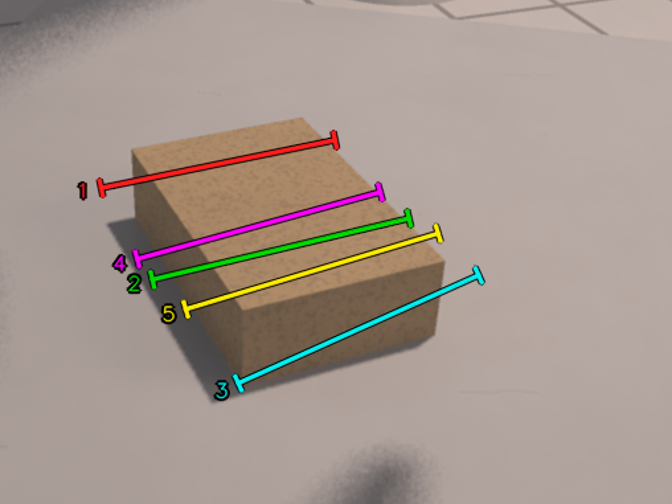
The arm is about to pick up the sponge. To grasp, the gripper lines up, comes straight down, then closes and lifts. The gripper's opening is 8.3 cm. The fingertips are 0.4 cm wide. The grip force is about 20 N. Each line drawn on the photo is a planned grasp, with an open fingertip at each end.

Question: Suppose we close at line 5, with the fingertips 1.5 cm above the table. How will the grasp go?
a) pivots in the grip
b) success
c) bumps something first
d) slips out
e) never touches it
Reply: b
